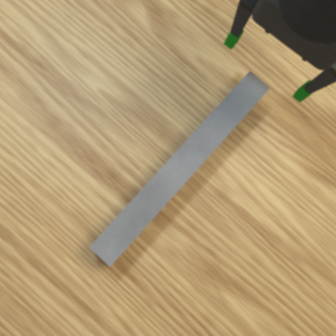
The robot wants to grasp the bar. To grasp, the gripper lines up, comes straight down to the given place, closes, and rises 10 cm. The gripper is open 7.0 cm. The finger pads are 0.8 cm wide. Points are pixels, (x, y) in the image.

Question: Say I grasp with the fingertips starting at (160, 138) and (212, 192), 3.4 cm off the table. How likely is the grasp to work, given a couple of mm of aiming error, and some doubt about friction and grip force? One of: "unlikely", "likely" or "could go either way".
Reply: unlikely
